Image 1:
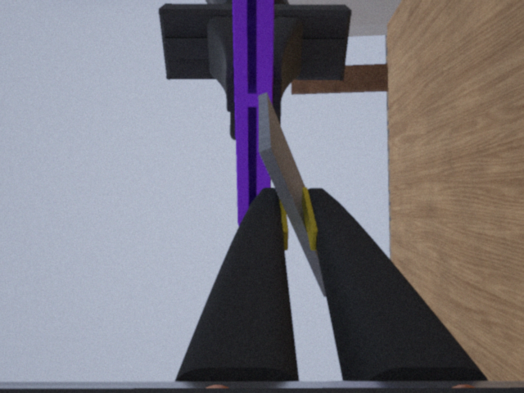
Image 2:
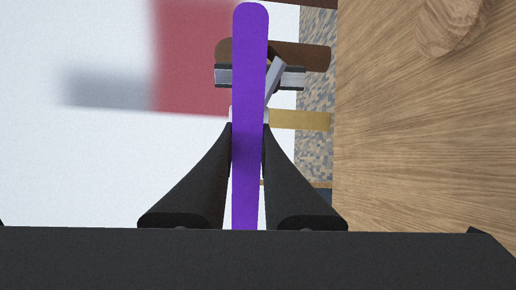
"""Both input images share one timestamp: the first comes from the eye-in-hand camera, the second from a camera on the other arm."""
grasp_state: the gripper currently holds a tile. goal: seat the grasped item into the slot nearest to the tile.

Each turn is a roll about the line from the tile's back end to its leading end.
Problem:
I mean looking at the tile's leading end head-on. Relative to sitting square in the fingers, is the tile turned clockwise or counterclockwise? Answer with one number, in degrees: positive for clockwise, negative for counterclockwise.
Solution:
23
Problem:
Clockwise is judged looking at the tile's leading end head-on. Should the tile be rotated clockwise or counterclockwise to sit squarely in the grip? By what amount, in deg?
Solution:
Counterclockwise, 23°
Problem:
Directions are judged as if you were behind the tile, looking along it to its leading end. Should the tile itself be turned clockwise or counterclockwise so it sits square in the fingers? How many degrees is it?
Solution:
Clockwise, 23°
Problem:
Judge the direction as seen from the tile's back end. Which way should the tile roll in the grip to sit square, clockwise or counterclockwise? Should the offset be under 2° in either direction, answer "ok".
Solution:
Clockwise
